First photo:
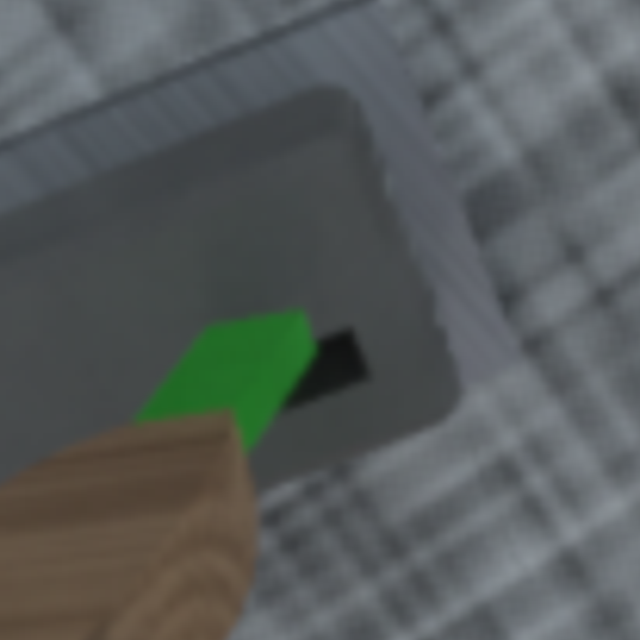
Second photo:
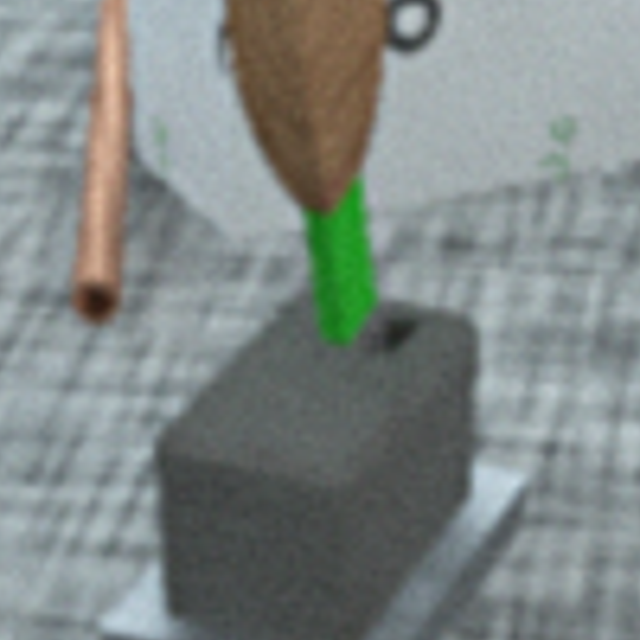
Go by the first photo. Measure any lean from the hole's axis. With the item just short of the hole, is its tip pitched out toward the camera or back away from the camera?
Out toward the camera
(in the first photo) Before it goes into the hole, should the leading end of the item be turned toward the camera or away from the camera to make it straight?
away
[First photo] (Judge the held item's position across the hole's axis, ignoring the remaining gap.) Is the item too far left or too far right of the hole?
left
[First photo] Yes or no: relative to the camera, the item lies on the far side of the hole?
No
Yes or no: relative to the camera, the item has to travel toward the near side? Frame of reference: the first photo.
No
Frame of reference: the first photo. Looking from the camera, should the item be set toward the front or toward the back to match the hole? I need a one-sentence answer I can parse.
It should be set toward the back.
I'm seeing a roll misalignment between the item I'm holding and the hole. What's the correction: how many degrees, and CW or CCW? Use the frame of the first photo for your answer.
6° CCW
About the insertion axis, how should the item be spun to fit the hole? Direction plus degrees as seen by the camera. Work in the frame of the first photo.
CCW 6°
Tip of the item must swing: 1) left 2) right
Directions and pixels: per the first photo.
1
